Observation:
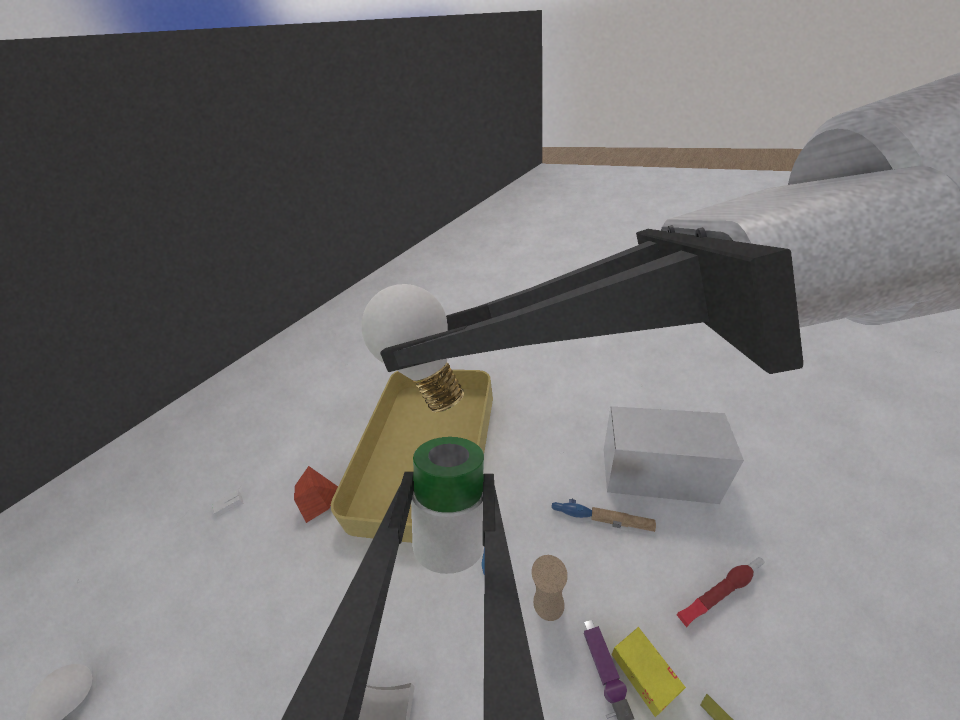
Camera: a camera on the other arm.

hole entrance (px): (448, 454)
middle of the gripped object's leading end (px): (447, 401)
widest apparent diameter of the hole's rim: 41 px
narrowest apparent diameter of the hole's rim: 23 px
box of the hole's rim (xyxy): [428, 443, 469, 466]
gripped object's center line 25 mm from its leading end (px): (420, 352)
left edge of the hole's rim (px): (428, 455)
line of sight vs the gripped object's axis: 67°
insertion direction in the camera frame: [-0.02, 0.95, 0.31]
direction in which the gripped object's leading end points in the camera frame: [0.43, 0.84, 0.32]
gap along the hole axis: 25.7 mm
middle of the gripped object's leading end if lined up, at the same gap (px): (448, 403)
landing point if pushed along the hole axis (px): (447, 452)
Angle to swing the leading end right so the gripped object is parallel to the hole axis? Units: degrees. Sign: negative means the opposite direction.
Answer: -27
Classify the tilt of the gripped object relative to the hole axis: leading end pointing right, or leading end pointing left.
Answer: right
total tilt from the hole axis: 27°
